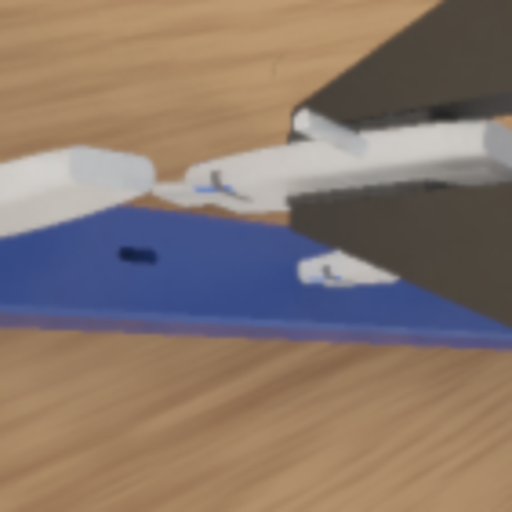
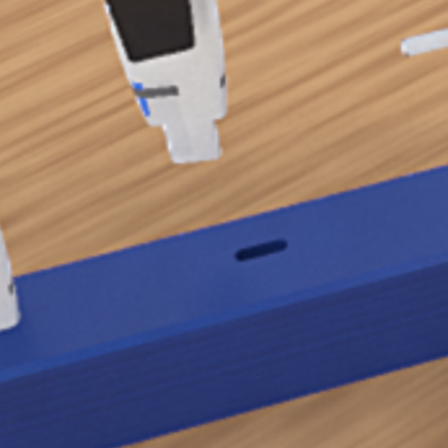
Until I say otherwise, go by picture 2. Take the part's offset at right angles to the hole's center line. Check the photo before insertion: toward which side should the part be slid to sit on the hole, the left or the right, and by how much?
The right, 4.8 mm

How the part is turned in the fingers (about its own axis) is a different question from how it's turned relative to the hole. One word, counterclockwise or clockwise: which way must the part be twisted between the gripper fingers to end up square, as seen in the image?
counterclockwise

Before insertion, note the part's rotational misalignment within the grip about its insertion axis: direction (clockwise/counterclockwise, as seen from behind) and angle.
Clockwise, 10°

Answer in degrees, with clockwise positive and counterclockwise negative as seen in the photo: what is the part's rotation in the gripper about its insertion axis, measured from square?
+10°

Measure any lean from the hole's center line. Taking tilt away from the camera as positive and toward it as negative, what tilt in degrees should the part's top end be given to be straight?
+5°

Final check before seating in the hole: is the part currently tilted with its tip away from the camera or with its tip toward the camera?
It is tilted with its tip 5° away from the camera.

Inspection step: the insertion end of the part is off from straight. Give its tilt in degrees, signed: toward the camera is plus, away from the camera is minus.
-5°

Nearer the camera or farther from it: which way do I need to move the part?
Nearer the camera.

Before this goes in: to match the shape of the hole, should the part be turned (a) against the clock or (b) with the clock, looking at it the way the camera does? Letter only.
a

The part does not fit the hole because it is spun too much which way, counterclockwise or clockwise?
clockwise
